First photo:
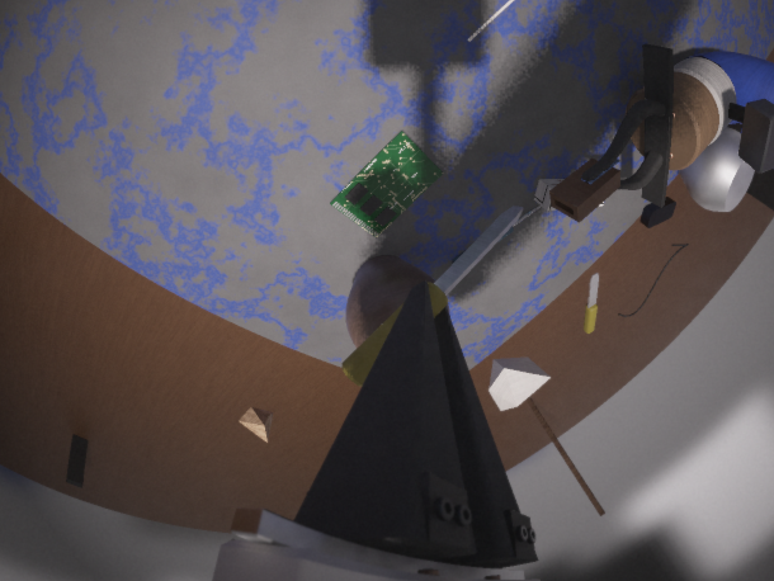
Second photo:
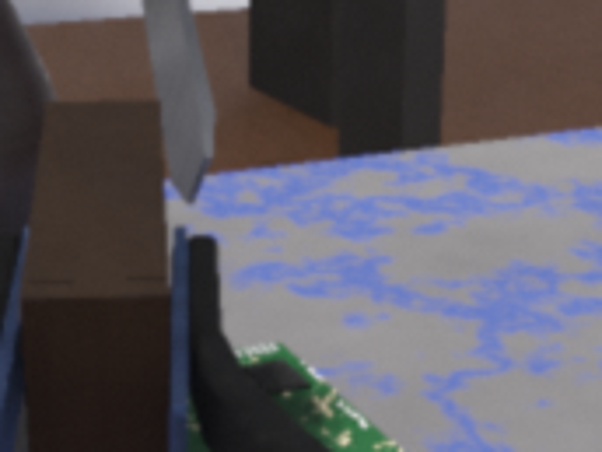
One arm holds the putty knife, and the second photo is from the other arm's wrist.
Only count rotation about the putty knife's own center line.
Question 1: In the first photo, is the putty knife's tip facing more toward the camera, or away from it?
Away

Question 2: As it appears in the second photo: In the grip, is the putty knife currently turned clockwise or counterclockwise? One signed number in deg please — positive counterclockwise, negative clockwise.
0.0
